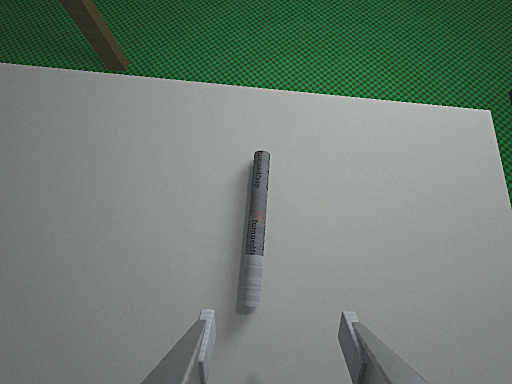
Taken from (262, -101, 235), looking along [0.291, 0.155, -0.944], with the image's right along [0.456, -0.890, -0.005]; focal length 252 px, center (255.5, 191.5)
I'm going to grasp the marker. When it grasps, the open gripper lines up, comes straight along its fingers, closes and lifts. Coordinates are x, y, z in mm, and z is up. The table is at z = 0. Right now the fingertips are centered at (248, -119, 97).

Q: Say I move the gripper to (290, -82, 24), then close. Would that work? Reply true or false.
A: false

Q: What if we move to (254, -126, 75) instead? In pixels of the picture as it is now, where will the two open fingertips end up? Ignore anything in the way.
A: (236, 312) and (342, 314)

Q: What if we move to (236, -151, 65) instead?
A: (260, 362) and (366, 364)

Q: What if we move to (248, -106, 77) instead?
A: (201, 305) and (308, 307)

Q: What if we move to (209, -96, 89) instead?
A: (136, 375) and (261, 377)
